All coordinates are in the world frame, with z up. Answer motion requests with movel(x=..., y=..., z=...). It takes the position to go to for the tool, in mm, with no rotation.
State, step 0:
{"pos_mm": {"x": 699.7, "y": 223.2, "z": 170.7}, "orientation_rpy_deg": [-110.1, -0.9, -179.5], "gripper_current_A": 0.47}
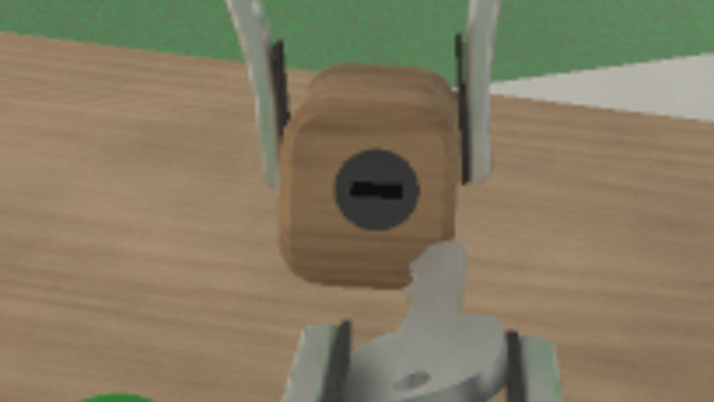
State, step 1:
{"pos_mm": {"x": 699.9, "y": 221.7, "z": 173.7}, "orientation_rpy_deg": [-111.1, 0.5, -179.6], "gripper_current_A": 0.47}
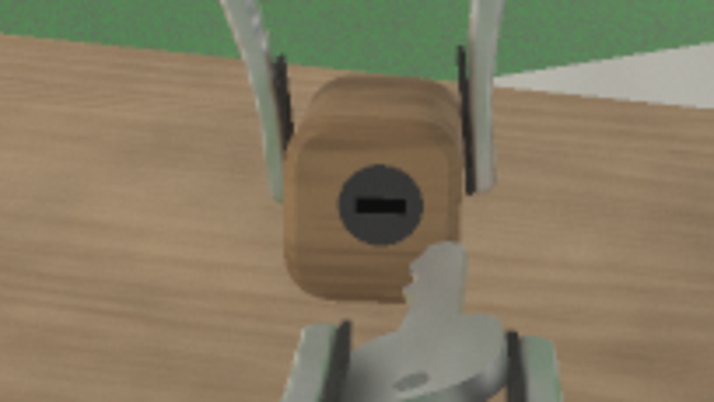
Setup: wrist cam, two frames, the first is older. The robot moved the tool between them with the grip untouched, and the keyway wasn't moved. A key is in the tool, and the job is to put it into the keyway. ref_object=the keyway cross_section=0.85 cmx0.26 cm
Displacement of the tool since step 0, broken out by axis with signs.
{"x": 0.2, "y": -1.5, "z": 3.0}
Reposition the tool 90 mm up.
movel(x=699.9, y=221.7, z=263.7)
